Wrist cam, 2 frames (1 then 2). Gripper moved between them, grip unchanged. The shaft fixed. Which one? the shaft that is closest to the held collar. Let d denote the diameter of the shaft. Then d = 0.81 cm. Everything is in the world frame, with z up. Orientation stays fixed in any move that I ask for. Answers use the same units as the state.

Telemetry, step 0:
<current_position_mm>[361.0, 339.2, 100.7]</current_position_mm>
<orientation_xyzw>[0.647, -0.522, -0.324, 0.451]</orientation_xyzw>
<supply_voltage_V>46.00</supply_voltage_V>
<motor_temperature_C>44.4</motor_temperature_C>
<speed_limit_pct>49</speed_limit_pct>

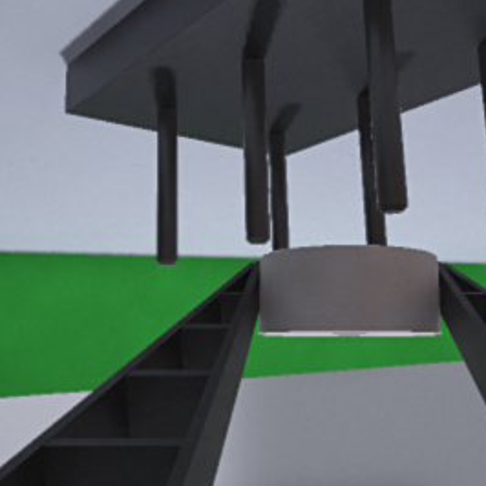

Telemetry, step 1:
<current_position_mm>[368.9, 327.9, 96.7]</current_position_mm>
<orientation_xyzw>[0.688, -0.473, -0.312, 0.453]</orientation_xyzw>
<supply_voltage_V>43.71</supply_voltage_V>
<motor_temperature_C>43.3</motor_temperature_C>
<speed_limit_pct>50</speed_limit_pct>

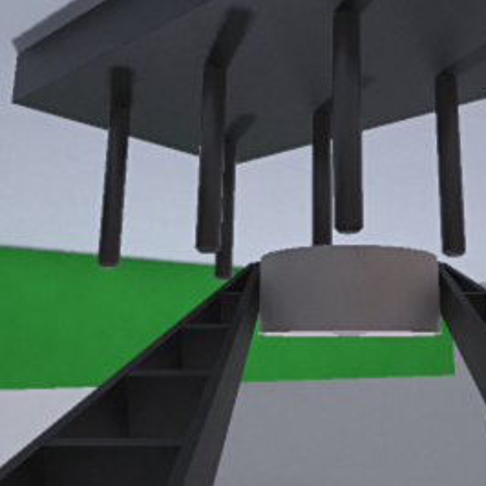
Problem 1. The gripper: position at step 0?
[361.0, 339.2, 100.7]
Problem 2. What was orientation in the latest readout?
[0.688, -0.473, -0.312, 0.453]
